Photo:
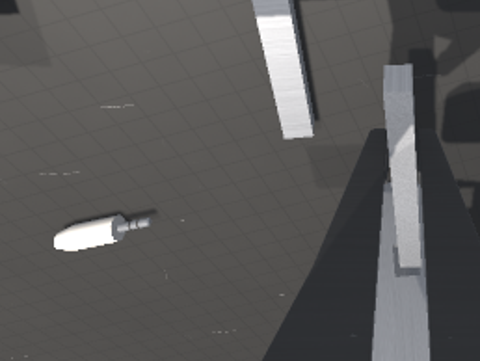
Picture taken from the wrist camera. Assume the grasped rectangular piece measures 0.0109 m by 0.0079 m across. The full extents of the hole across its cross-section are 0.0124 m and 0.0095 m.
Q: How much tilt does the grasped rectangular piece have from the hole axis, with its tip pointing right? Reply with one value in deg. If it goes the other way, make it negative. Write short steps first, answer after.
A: Tip at [410, 252]
50 mm back along its center line: [404, 167]
If it were straight, that would be at [412, 167]
The difference has a component of 8.3 px left
At about 3.09 px/mm, that's 8.3 / 3.09 = 2.7 mm
Its rear end leans asin(2.7 / 50) = 3° that way, so its tip points right
Final answer: +3

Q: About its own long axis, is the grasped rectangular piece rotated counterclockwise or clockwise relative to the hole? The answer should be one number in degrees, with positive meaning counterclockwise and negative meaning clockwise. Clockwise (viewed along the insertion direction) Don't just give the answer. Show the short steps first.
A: Across its tip, its midline runs from [400, 252] to [420, 252]
Matched to the hole, that would run from [400, 253] to [420, 250]
So it's rolled about 6° clockwise
Final answer: -6

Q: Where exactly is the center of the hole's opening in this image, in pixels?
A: [405, 259]

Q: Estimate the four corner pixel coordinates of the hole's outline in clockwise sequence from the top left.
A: [392, 244], [416, 242], [420, 274], [395, 277]

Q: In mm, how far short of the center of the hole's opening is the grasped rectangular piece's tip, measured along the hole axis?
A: 5.1 mm

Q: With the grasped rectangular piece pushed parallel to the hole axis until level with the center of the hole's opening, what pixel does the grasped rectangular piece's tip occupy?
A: [410, 259]

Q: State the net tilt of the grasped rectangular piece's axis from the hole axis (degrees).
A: 3 degrees
